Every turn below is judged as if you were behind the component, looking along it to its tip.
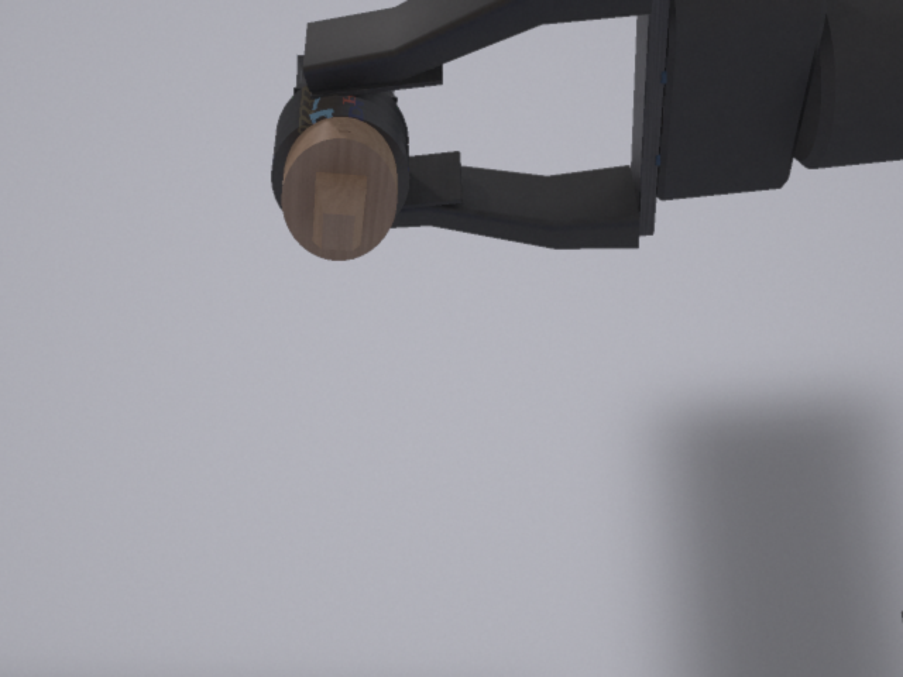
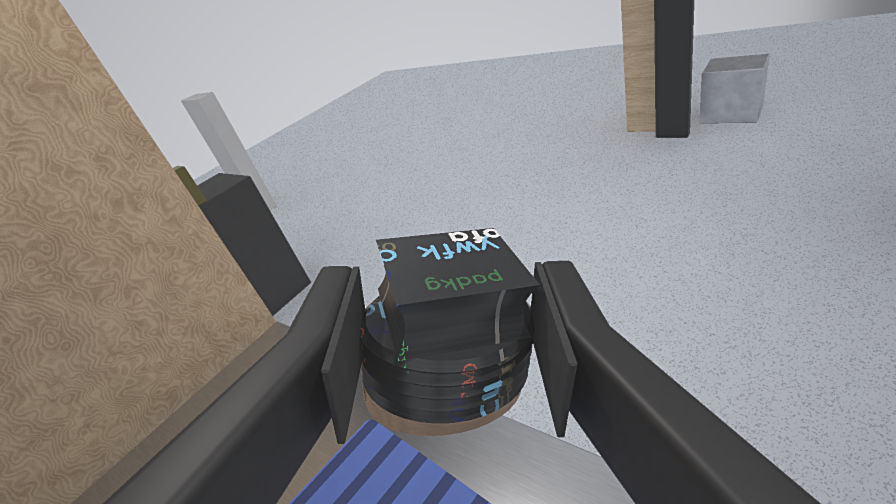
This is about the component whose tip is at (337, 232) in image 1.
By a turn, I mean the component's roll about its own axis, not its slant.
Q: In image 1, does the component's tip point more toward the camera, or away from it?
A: toward
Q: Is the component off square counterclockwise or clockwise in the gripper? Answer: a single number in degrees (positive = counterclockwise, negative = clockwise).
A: +15
